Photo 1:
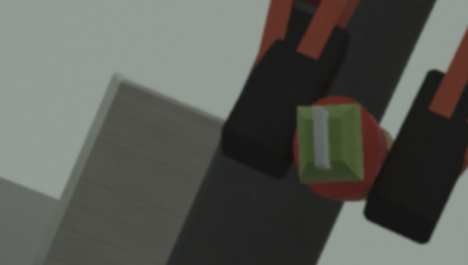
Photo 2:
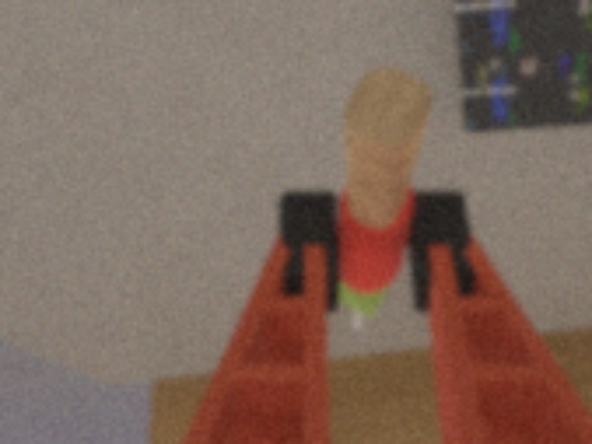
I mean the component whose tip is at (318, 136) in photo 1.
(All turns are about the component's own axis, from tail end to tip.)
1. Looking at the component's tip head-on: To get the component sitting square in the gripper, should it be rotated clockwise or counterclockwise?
Clockwise

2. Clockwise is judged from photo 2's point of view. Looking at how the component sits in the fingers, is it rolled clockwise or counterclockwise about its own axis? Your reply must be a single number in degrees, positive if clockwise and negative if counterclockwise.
27

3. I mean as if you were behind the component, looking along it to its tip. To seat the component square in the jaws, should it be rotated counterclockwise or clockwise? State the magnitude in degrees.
27° counterclockwise

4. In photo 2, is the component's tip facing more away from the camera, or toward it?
Away

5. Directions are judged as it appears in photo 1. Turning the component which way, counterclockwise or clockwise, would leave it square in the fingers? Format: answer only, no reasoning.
Clockwise
